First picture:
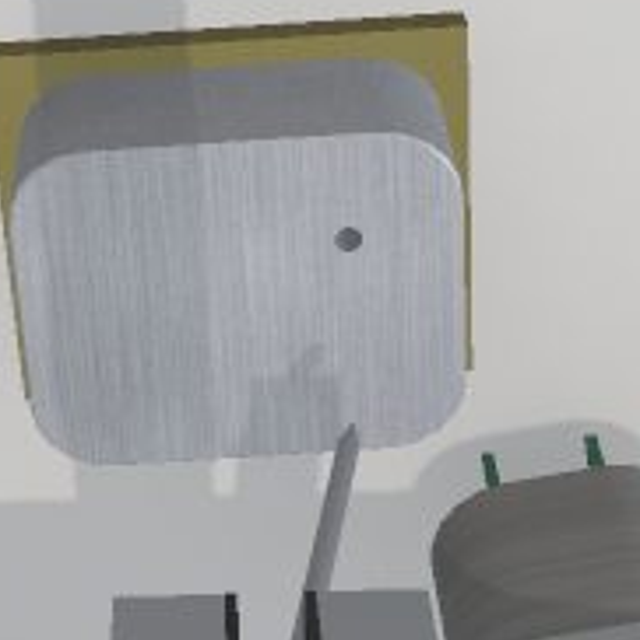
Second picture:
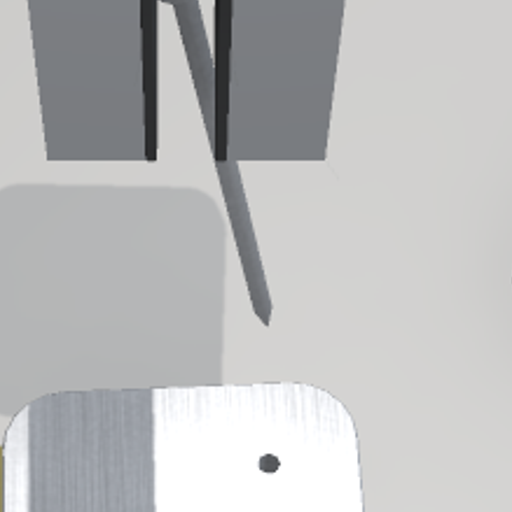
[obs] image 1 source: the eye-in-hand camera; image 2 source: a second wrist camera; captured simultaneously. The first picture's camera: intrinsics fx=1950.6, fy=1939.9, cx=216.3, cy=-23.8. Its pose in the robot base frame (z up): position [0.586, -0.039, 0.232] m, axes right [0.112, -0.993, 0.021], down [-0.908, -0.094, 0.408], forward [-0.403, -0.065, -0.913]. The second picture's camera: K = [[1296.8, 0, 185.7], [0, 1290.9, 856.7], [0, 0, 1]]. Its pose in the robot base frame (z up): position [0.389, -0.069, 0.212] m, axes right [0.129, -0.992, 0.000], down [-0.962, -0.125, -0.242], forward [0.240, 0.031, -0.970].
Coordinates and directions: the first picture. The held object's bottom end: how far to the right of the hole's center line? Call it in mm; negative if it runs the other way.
-2.2
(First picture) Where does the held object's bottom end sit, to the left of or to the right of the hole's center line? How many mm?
2.2 mm left
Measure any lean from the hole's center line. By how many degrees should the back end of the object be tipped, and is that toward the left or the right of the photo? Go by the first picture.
12.5°, toward the right.
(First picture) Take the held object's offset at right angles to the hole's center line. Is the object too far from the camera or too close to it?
Too far from the camera, by 0.7 mm.
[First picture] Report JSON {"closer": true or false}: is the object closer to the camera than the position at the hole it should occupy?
{"closer": false}
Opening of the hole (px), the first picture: [348, 239]
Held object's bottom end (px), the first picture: [353, 424]
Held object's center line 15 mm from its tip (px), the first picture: [328, 532]
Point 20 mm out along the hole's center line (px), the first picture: [366, 351]
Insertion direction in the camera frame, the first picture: [-0.02, -0.41, 0.91]
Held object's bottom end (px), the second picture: [267, 325]
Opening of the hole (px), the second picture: [269, 463]
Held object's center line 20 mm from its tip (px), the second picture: [233, 191]
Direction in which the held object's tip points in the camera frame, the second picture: [0.22, 0.24, 0.95]
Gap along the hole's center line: 29.7 mm
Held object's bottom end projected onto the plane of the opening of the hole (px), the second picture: [253, 470]
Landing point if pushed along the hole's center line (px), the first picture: [328, 248]
